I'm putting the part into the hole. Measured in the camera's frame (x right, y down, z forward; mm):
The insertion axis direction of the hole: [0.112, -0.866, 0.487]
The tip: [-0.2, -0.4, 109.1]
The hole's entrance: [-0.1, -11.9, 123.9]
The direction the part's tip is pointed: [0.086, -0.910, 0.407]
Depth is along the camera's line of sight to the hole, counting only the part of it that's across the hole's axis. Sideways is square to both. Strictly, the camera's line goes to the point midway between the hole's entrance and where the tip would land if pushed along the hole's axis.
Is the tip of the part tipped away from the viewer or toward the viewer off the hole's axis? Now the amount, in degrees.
5° toward

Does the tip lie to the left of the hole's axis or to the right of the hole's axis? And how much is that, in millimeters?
1.3 mm right

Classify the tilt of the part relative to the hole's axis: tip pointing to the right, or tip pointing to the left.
left

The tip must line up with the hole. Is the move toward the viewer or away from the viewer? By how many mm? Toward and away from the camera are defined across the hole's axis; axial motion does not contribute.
7.4 mm away
